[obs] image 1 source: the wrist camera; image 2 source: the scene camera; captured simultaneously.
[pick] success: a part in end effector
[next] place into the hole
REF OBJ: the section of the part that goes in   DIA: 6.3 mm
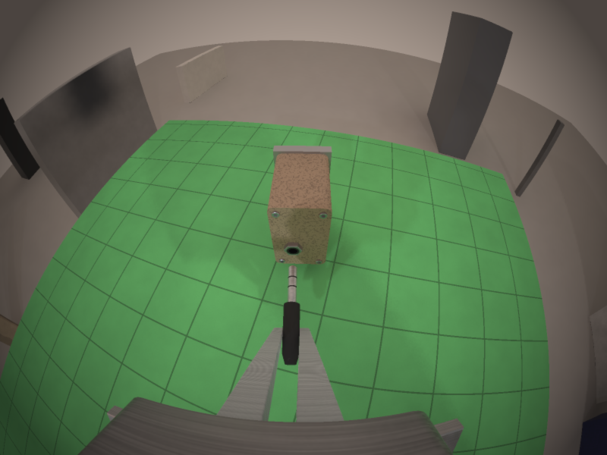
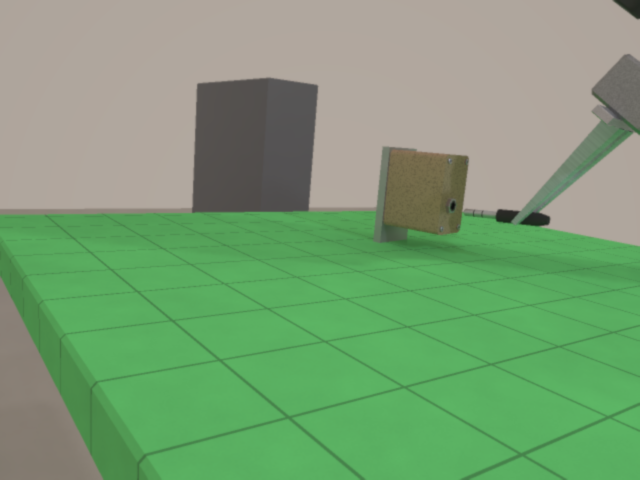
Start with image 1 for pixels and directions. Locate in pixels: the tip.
(292, 267)

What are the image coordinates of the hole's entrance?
(292, 251)

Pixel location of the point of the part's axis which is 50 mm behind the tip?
(291, 332)

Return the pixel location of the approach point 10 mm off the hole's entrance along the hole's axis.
(292, 262)

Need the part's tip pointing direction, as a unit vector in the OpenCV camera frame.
[0.00, -0.76, 0.65]

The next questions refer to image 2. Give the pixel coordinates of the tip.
(464, 212)

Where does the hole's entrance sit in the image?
(452, 206)

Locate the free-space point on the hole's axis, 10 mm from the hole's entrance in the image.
(463, 207)

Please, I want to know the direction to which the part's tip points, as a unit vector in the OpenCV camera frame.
[-0.76, -0.13, 0.63]

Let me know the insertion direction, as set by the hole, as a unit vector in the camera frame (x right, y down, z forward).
[-0.74, -0.18, 0.64]

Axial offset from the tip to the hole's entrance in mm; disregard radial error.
12 mm

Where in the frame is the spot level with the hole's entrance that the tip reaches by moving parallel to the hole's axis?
(452, 210)

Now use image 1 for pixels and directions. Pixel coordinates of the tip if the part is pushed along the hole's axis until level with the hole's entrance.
(293, 253)

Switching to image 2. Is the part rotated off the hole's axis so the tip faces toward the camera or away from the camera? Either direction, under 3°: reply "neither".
neither

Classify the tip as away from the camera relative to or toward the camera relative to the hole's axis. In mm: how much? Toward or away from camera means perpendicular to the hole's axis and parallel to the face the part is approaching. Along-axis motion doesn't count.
away, 1 mm

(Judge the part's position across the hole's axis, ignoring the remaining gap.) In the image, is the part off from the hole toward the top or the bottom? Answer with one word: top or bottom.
bottom
